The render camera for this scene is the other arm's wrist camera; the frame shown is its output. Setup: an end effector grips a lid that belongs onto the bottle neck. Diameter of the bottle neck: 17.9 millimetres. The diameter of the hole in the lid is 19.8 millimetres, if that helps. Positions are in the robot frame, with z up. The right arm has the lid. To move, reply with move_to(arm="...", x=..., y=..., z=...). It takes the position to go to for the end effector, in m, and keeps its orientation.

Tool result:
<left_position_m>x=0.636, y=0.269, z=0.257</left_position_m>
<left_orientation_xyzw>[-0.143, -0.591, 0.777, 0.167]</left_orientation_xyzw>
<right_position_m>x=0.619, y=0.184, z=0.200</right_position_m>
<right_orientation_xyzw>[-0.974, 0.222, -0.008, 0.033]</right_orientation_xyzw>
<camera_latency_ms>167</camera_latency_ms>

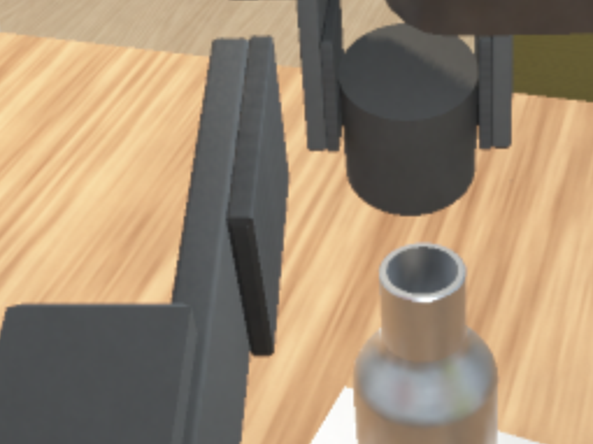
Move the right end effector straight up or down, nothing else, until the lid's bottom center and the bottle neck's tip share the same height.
move_to(arm="right", x=0.619, y=0.184, z=0.174)
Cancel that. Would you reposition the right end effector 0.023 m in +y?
move_to(arm="right", x=0.619, y=0.207, z=0.200)
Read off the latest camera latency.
167 ms
